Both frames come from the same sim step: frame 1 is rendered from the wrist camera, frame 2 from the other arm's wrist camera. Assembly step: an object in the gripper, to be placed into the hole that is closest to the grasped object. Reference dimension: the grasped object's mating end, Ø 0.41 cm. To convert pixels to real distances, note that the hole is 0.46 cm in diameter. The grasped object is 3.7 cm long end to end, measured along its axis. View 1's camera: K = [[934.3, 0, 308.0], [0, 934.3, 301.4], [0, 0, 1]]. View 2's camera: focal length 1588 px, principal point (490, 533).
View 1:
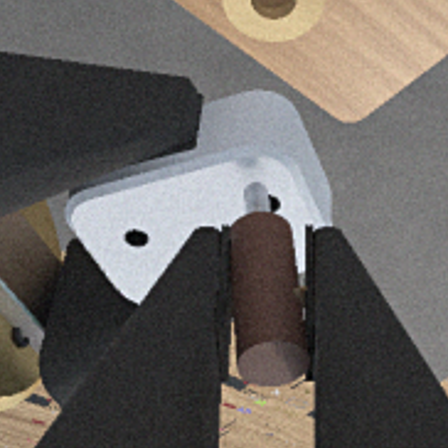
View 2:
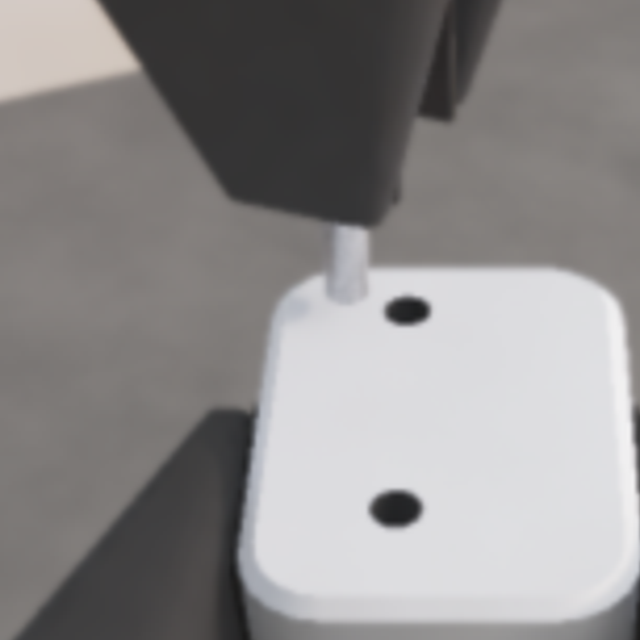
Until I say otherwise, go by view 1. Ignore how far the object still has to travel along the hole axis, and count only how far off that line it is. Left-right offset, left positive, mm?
2 mm
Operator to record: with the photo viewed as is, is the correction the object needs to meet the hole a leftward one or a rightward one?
Rightward
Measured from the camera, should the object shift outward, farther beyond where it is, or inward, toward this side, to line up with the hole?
Outward
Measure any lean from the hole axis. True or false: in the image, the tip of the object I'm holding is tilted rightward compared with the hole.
False
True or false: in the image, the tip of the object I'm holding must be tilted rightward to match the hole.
True
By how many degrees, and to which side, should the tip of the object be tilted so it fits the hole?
5° to the right
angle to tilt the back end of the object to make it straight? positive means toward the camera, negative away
-2°
